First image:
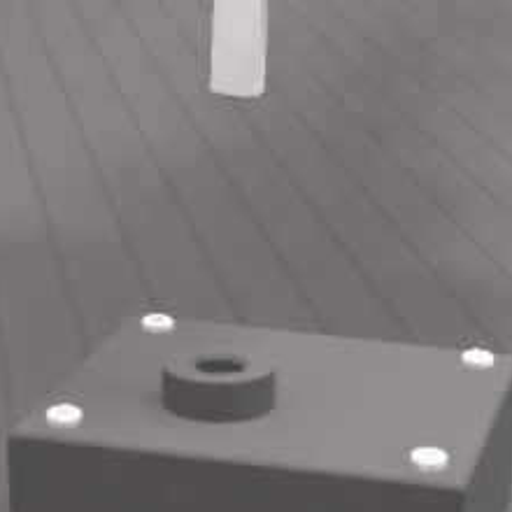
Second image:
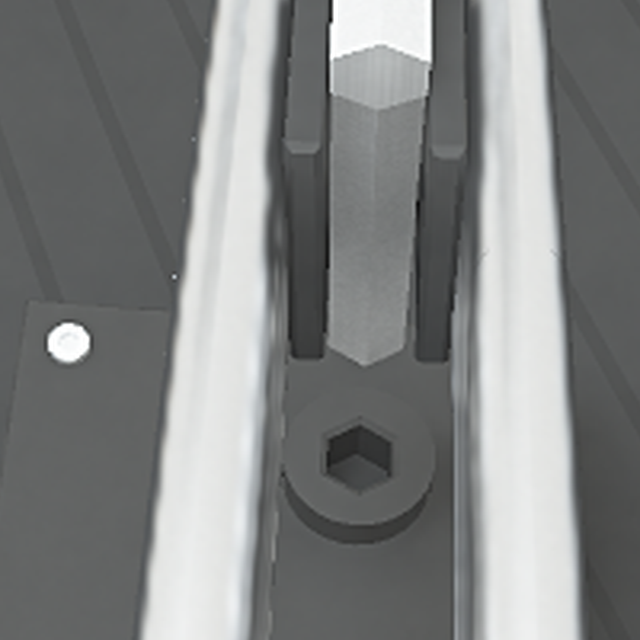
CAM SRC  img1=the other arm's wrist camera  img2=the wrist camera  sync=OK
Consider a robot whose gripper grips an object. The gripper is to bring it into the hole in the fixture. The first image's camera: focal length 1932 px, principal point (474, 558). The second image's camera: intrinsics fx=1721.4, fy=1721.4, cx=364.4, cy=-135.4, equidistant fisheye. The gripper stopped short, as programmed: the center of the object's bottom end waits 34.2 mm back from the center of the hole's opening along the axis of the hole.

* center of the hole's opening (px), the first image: (219, 363)
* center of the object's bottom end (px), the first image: (237, 93)
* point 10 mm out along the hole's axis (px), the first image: (219, 289)
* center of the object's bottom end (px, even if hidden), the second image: (366, 331)
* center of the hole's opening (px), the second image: (359, 455)
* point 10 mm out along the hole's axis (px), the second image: (365, 412)
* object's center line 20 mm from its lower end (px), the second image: (372, 199)
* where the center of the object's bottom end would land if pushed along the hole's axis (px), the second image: (347, 491)
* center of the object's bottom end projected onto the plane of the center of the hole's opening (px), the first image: (235, 354)
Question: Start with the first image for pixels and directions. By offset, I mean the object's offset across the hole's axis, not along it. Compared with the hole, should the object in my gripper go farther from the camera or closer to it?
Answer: It should go closer to the camera.
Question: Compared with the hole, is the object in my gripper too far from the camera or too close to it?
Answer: It's too far from the camera.
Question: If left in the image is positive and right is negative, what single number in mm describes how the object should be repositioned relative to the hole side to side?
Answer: +2.1 mm
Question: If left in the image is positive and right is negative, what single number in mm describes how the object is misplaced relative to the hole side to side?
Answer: -2.1 mm
